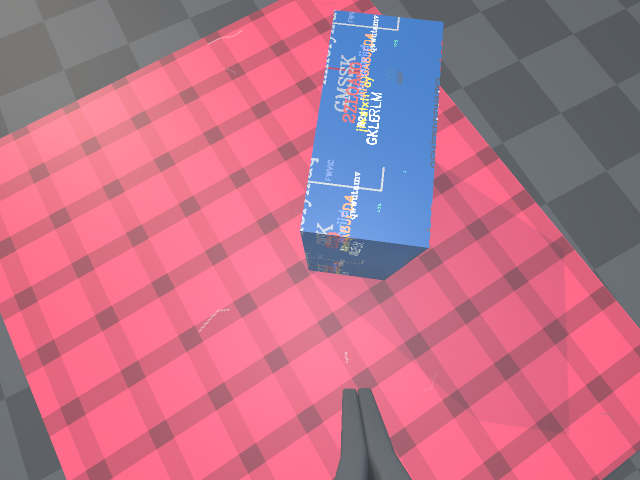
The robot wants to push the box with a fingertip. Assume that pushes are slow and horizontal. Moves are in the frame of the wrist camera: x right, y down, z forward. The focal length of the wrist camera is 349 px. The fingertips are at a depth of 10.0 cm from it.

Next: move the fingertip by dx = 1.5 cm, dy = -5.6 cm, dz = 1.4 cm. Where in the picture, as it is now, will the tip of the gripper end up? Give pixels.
(399, 220)

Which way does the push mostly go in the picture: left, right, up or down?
up

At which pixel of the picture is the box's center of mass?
(363, 168)

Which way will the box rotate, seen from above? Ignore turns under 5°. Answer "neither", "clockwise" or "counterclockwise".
counterclockwise
